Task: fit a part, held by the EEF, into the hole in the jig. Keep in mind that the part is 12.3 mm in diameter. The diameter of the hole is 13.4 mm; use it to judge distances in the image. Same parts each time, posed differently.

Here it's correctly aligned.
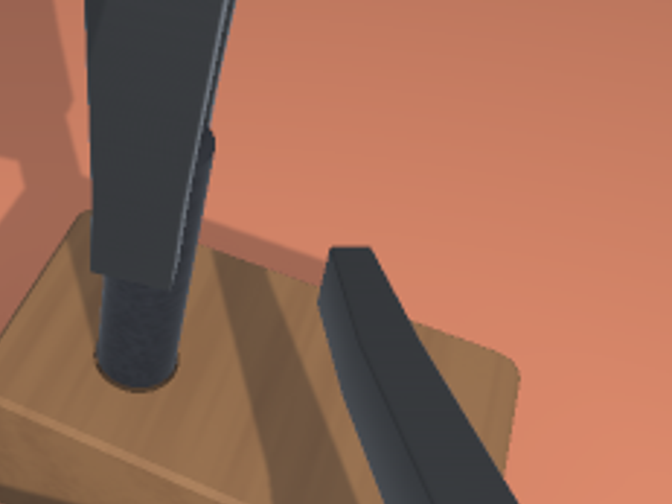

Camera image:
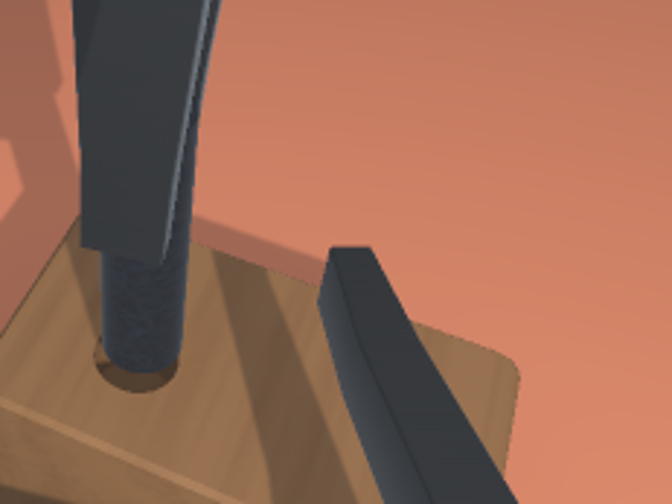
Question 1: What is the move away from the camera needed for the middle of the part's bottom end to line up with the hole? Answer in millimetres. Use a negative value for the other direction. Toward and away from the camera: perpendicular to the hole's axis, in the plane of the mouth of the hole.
0.1
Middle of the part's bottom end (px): [141, 340]
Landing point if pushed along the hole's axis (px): [139, 357]

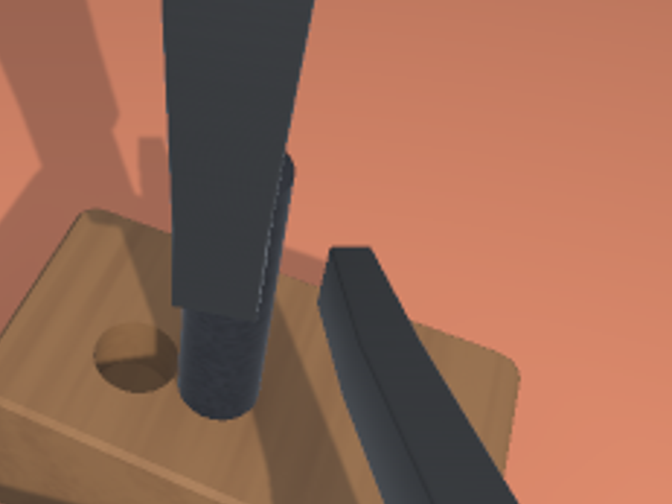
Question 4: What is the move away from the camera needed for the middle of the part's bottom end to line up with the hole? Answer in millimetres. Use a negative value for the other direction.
2.5
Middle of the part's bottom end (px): [218, 385]
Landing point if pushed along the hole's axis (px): [217, 387]

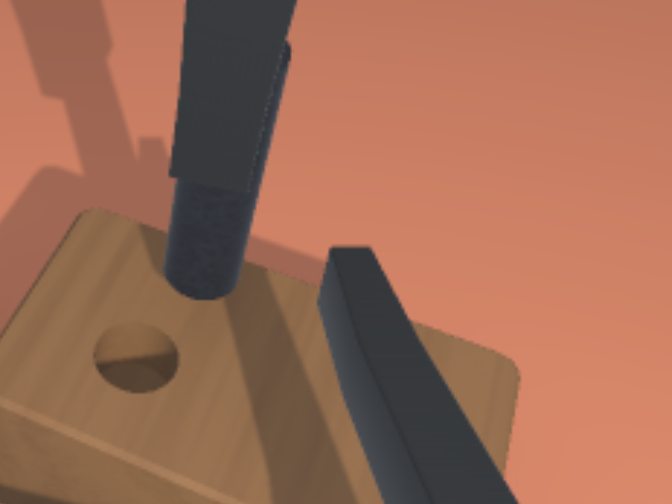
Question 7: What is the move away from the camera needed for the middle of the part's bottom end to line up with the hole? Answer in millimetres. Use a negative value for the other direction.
-14.8
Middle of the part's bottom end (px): [201, 270]
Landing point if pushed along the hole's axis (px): [196, 292]

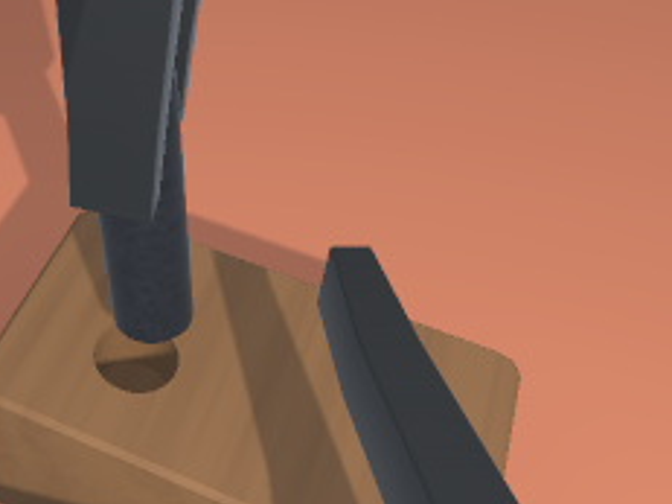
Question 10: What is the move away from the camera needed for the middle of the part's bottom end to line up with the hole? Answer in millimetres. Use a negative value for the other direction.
-3.2
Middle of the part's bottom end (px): [153, 312]
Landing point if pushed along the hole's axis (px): [149, 341]

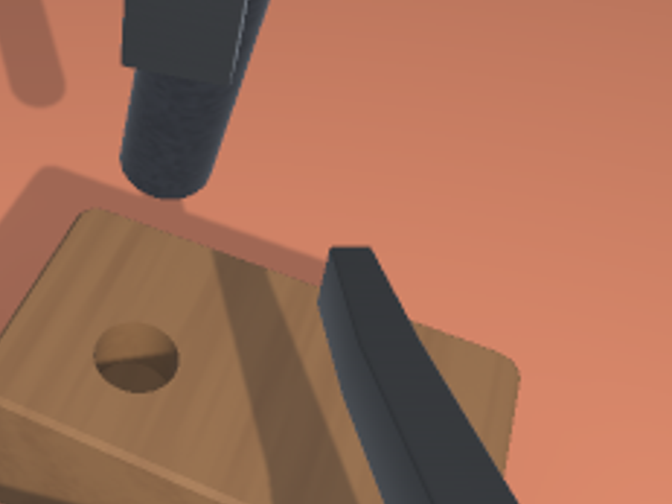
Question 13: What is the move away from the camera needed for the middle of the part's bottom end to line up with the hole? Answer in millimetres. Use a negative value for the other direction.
-4.3
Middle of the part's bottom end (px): [166, 159]
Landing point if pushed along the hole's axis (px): [142, 334]
